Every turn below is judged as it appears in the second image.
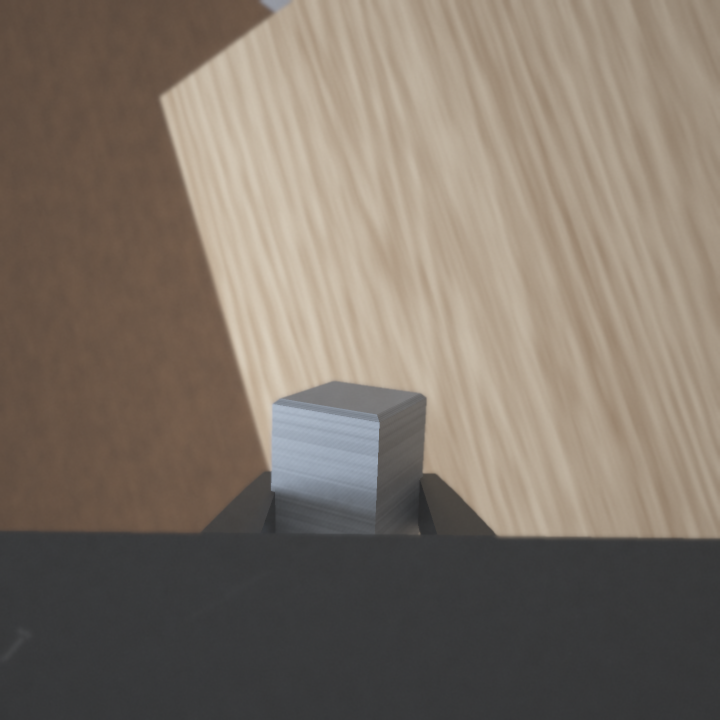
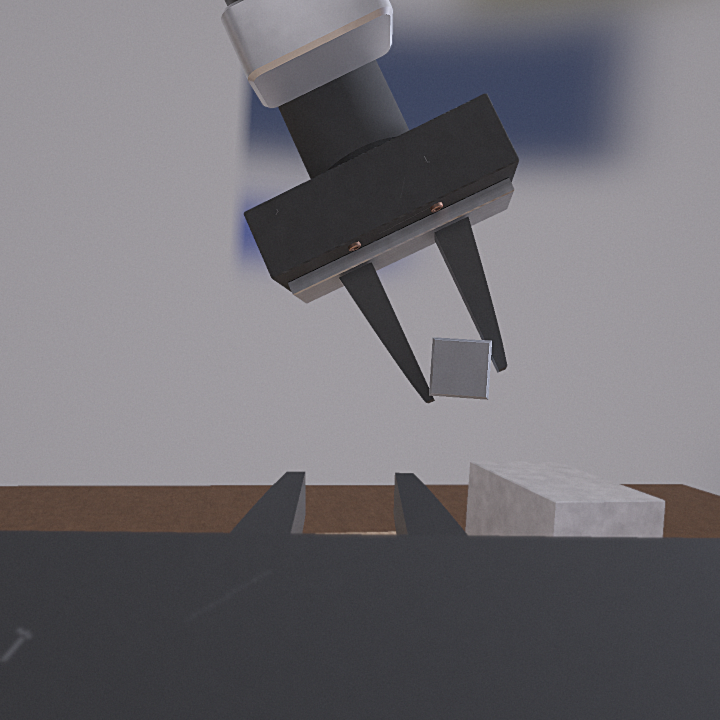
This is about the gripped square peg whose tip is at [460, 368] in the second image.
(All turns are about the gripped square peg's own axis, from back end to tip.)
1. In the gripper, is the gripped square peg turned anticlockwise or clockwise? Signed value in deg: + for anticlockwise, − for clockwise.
-28.2
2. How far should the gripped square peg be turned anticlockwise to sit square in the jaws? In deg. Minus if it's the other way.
28.2
